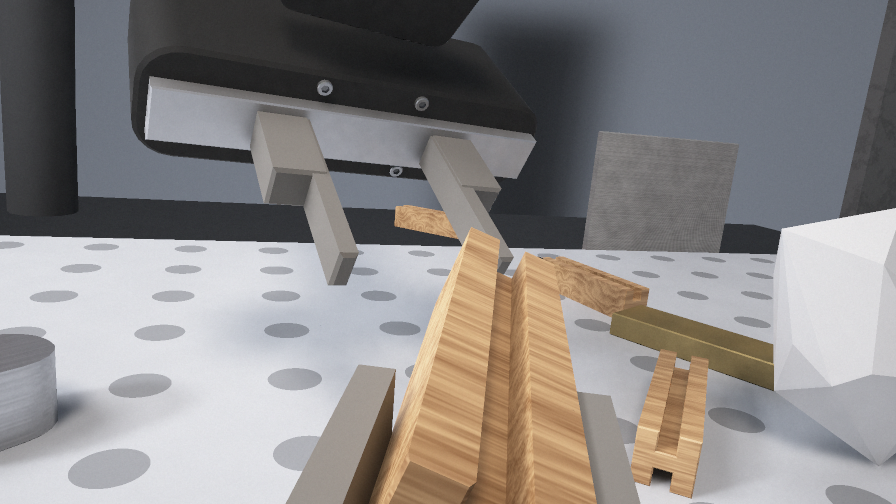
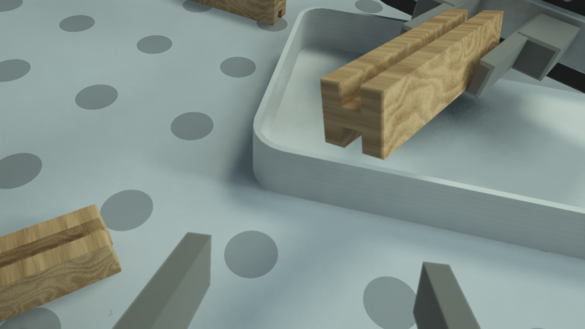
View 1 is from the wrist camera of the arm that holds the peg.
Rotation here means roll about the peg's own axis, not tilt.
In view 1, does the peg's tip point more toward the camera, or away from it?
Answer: away
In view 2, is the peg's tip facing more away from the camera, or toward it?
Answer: toward
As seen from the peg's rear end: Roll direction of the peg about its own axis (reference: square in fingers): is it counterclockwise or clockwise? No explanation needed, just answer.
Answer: clockwise
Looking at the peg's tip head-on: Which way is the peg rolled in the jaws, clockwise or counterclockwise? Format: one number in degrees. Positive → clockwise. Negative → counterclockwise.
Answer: -19
